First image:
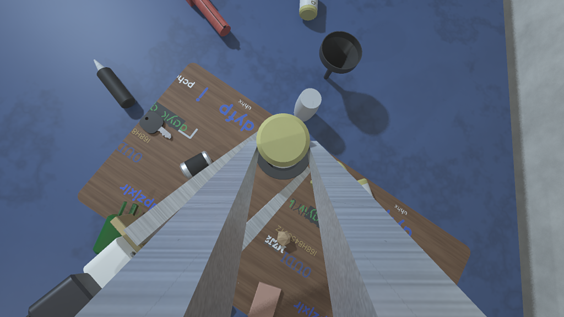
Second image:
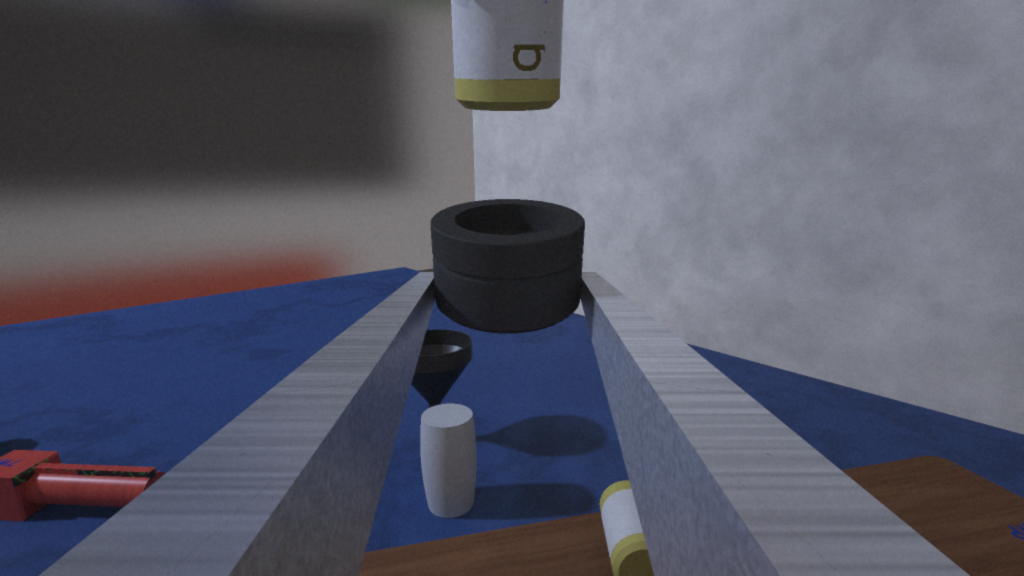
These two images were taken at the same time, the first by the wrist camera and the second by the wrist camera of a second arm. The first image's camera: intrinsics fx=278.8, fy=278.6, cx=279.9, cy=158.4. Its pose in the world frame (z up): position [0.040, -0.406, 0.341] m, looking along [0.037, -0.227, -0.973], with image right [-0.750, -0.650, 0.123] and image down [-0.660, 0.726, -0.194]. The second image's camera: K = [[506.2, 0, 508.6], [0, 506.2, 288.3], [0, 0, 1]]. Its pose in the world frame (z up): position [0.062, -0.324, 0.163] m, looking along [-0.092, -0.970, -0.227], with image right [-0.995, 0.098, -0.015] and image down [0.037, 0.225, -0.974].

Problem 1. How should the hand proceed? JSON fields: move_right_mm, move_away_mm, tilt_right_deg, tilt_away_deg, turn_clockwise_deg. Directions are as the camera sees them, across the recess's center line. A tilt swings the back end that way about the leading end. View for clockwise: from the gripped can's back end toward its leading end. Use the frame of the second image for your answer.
{"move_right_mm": 0.0, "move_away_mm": 0.0, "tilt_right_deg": 0, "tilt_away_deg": 0, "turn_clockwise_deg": 0}
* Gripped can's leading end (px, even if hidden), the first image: (283, 147)
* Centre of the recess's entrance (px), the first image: (283, 151)
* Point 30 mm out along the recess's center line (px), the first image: (283, 147)
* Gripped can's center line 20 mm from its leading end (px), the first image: (283, 144)
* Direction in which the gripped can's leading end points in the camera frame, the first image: [0.01, 0.05, 1.00]
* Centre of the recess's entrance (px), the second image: (507, 218)
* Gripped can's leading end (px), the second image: (507, 106)
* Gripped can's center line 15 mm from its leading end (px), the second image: (507, 36)
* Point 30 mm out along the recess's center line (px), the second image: (507, 94)
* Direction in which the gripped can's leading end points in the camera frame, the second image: [0.00, 0.91, 0.42]
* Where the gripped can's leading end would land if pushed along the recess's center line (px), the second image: (507, 218)
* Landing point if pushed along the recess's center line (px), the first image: (283, 151)
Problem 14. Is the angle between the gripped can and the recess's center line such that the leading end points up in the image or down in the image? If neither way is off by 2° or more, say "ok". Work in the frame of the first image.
ok
